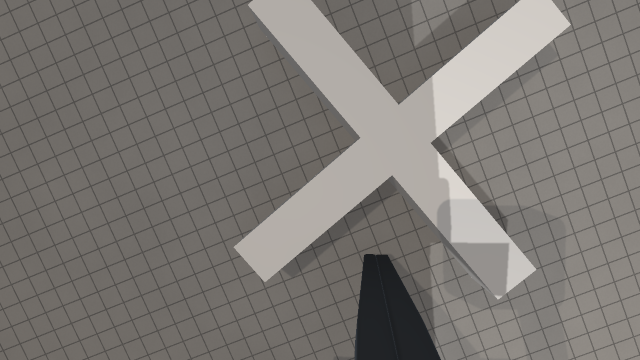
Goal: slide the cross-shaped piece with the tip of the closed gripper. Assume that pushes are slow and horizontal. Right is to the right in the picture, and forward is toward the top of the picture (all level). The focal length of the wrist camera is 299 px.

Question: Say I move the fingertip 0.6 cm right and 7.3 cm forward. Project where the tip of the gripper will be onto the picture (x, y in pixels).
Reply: (390, 105)

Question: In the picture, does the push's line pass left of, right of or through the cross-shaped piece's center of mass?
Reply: Through it

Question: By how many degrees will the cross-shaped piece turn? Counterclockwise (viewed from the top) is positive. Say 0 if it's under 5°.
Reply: 0
